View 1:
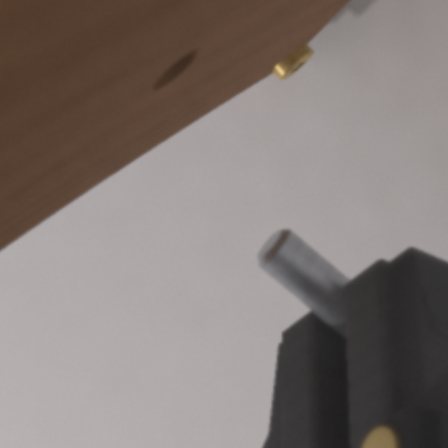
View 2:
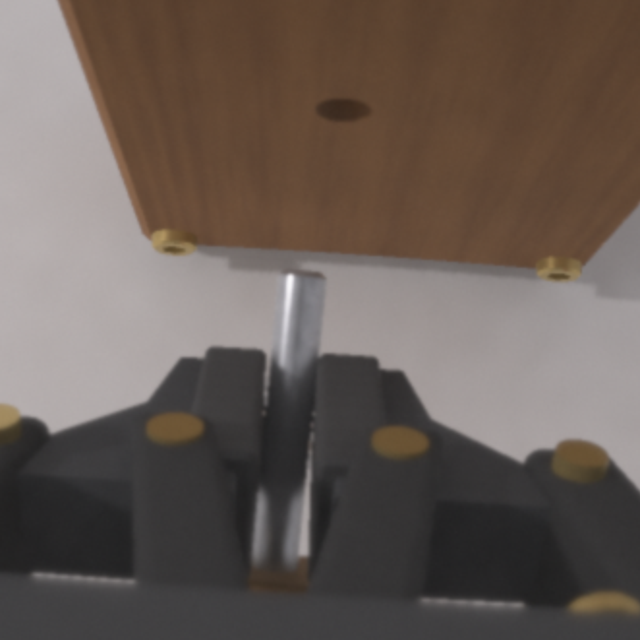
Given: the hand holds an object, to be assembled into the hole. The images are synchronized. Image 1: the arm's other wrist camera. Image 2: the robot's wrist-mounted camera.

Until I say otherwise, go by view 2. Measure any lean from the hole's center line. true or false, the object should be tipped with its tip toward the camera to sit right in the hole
false

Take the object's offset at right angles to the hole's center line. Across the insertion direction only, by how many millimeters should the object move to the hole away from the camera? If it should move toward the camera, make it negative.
+3.0 mm

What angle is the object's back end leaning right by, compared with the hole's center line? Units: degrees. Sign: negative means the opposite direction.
-2

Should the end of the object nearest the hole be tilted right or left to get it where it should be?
left

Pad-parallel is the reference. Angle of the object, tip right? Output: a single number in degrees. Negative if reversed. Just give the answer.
2
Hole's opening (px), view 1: x=176, y=69
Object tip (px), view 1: x=269, y=243
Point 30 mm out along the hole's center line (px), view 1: x=382, y=303
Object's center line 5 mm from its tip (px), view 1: x=308, y=276
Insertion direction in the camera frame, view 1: [-0.65, -0.74, -0.14]
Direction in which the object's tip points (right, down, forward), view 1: [-0.72, -0.60, -0.35]
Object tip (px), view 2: x=303, y=270
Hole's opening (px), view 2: x=343, y=110
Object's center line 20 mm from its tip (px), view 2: x=282, y=475
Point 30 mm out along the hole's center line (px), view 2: x=329, y=395
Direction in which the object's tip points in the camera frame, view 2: [0.10, -0.98, -0.16]
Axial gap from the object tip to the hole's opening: 18.5 mm
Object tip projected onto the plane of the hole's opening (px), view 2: x=313, y=96
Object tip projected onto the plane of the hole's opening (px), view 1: x=142, y=99
